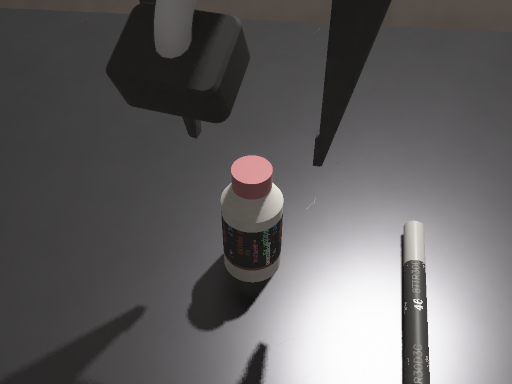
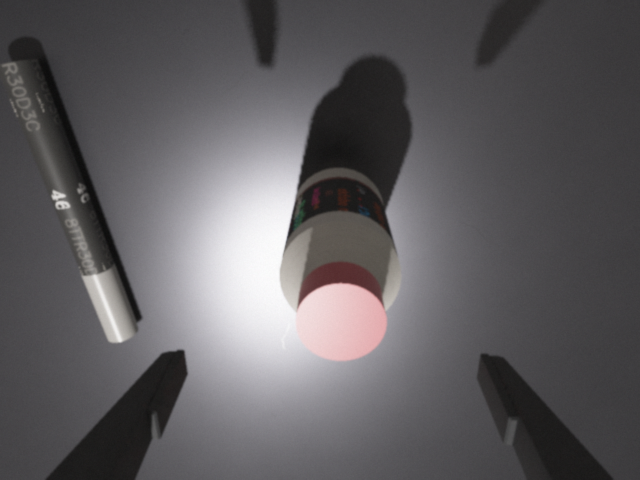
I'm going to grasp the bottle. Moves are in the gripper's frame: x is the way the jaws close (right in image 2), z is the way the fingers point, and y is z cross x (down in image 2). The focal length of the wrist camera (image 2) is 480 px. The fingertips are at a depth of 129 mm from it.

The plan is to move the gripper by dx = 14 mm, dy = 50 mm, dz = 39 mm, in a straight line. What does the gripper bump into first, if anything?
Nothing

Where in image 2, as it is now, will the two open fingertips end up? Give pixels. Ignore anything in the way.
[265, 403] and [468, 406]

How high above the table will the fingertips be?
79 mm

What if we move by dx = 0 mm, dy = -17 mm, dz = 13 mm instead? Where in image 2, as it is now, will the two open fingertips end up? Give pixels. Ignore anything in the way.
[193, 282] and [472, 285]

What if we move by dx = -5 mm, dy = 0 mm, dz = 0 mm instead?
[167, 360] and [458, 364]

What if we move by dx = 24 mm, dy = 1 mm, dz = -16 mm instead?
[270, 408] and [600, 413]

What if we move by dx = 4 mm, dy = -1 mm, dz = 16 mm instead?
[213, 323] and [476, 326]
